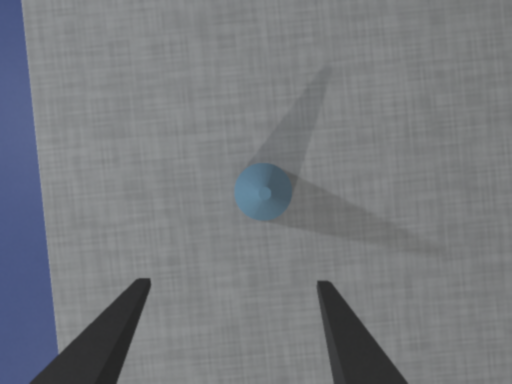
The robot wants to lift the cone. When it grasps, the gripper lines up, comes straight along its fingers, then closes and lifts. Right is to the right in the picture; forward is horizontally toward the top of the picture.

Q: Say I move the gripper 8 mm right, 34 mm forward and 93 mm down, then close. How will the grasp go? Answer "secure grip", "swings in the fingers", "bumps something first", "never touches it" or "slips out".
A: secure grip

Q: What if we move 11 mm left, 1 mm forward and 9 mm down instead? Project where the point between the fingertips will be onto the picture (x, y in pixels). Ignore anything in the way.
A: (211, 275)

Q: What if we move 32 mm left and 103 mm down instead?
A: (200, 243)
